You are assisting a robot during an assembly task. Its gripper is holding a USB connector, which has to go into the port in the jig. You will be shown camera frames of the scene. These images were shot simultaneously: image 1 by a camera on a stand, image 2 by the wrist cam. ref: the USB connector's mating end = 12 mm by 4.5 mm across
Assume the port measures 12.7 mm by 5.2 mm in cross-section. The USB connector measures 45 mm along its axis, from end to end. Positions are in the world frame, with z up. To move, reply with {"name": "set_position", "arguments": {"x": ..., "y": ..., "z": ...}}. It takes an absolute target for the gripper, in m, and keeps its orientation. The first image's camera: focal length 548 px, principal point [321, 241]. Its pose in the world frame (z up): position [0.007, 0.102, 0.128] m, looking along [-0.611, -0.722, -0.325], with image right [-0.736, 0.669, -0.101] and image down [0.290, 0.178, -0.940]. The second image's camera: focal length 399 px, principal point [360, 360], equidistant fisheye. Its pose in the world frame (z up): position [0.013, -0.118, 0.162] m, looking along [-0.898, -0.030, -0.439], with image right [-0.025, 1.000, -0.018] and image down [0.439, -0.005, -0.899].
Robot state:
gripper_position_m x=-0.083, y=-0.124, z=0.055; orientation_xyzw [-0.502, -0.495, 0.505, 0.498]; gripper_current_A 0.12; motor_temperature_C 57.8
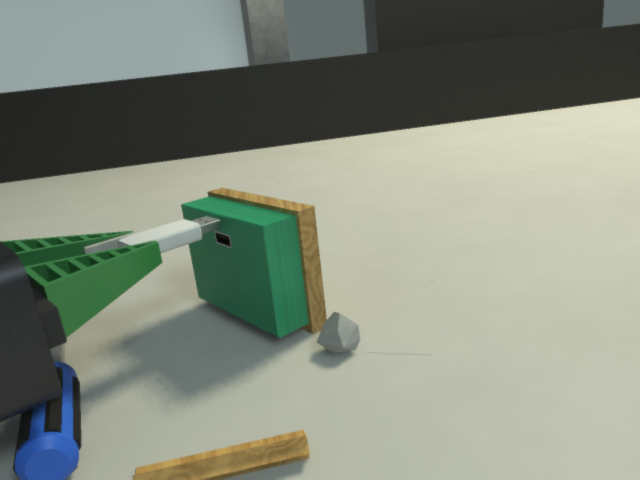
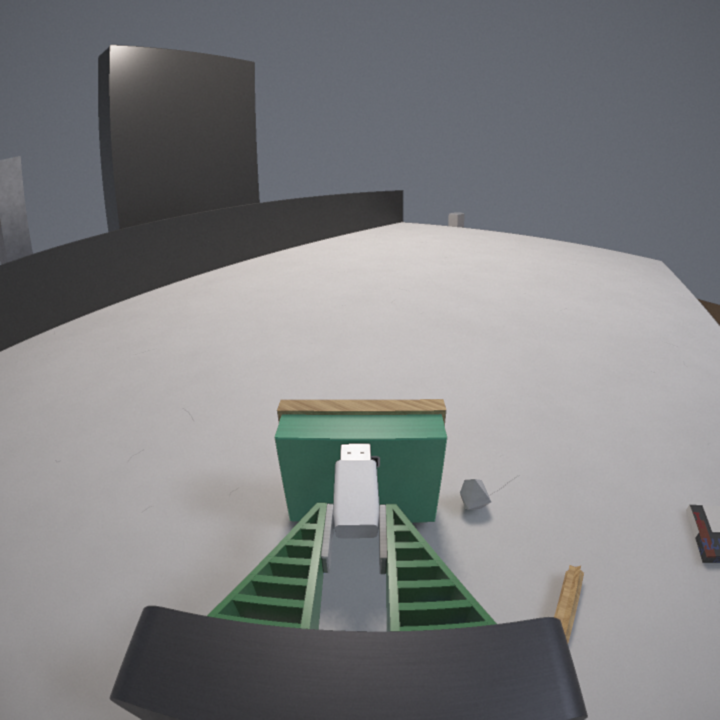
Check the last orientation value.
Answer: [-0.502, -0.495, 0.505, 0.498]
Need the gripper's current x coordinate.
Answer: -0.083 m
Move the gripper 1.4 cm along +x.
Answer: {"name": "set_position", "arguments": {"x": -0.069, "y": -0.124, "z": 0.055}}
